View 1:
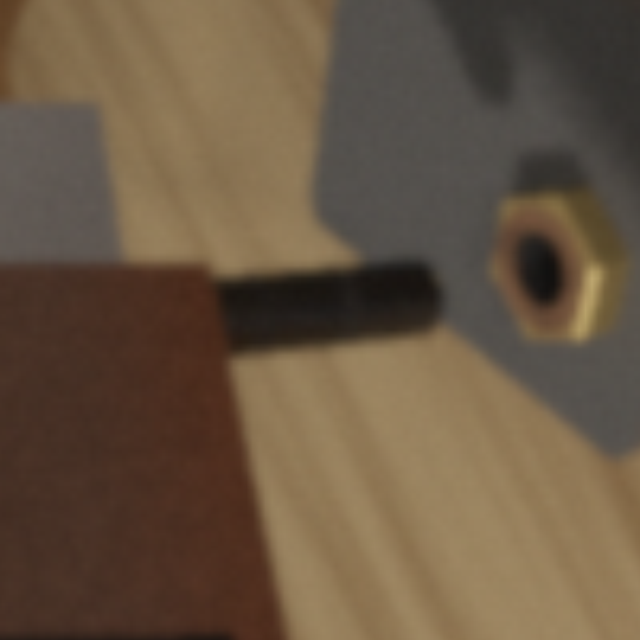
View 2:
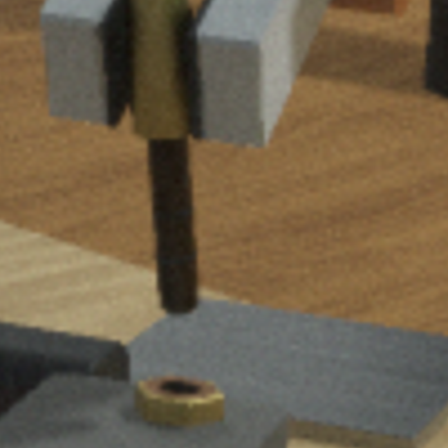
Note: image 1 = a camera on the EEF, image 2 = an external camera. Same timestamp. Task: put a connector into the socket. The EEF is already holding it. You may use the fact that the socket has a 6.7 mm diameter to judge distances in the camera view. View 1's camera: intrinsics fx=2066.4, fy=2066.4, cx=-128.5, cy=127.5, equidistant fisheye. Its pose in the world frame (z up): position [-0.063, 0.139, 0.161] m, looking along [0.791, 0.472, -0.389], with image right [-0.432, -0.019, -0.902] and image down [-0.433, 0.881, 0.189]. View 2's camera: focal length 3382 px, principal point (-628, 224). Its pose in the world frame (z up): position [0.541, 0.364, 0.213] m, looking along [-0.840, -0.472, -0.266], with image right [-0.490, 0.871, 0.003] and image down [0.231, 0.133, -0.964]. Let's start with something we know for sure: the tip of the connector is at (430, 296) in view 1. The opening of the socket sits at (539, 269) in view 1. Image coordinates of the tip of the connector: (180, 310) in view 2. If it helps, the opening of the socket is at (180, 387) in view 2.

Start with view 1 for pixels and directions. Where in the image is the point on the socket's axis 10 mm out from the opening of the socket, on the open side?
(450, 297)
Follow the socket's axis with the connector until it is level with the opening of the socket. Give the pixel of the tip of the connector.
(543, 261)
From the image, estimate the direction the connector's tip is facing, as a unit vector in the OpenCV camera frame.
[0.94, -0.05, 0.33]
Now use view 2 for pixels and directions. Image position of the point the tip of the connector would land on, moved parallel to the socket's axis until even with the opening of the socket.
(174, 386)
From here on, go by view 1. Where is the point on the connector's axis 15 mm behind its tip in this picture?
(271, 312)
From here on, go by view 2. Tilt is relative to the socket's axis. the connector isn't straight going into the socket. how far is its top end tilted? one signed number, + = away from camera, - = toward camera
-5°
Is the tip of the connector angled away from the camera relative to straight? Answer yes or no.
yes
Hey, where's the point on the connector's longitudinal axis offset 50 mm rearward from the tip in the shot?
(157, 3)
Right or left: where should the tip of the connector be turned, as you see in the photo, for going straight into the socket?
left
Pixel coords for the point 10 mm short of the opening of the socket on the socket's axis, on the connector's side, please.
(184, 326)
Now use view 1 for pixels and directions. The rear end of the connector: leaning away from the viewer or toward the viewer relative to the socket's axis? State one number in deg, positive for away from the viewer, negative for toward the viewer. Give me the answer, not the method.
2
